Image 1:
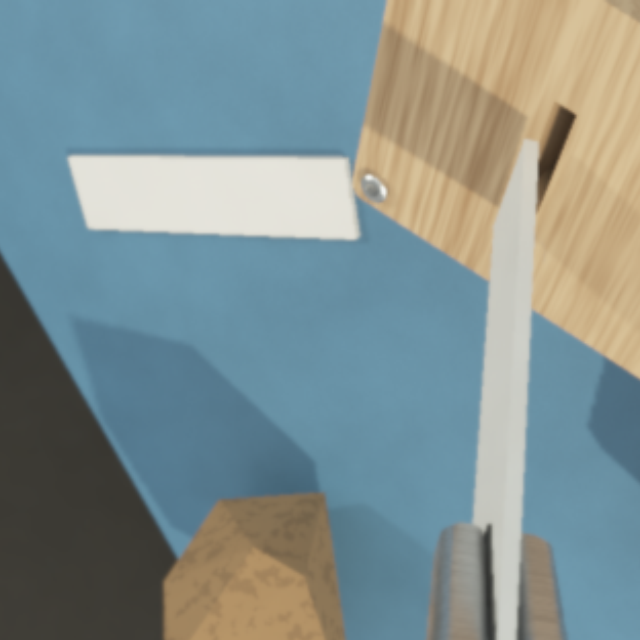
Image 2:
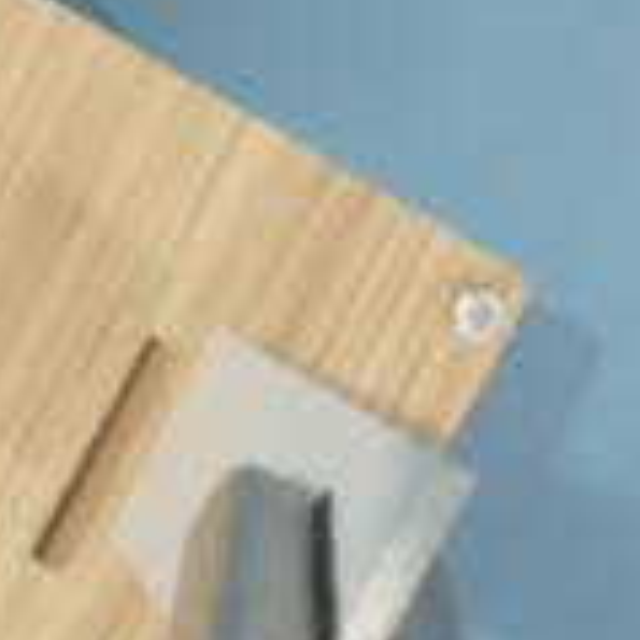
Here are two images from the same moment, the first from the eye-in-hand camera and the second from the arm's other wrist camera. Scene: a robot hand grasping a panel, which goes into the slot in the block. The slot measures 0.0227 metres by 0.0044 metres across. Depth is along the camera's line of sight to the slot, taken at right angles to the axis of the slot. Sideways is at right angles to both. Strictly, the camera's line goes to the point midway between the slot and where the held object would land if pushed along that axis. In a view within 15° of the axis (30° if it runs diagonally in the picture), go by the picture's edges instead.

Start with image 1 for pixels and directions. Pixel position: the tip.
(515, 185)

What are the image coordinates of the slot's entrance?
(545, 160)

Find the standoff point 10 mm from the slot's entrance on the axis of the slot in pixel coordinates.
(517, 190)

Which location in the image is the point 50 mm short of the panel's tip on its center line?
(501, 418)

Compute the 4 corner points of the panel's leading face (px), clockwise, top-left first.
(524, 138), (538, 141), (506, 227), (493, 224)

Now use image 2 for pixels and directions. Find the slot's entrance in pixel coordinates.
(106, 454)

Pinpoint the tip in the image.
(174, 432)

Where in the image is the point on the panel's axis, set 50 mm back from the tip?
(259, 515)

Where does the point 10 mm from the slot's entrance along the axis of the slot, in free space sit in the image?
(163, 493)

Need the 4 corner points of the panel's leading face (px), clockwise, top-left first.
(216, 323), (240, 336), (132, 540), (107, 528)

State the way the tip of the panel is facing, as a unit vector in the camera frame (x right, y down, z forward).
[-0.24, -0.14, 0.96]

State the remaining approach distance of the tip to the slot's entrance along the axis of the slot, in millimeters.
4.0 mm

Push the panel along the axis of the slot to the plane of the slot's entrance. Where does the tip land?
(151, 417)

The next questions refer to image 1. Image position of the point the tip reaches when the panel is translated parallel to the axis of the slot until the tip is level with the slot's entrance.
(526, 173)

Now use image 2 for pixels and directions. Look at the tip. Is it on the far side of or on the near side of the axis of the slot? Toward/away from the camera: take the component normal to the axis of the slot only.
far side

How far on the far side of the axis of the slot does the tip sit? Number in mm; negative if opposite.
1.8

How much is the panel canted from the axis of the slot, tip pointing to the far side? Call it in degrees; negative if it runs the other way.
28

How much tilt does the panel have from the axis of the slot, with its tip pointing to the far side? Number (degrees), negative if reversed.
28

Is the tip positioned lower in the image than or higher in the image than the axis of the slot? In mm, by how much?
higher, 5.0 mm

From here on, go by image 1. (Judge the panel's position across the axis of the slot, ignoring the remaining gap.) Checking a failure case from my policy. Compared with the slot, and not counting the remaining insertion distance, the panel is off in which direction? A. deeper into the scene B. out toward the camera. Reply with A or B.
A

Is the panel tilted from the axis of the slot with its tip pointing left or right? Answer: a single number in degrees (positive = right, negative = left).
-27

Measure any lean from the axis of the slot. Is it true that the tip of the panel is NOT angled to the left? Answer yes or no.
no
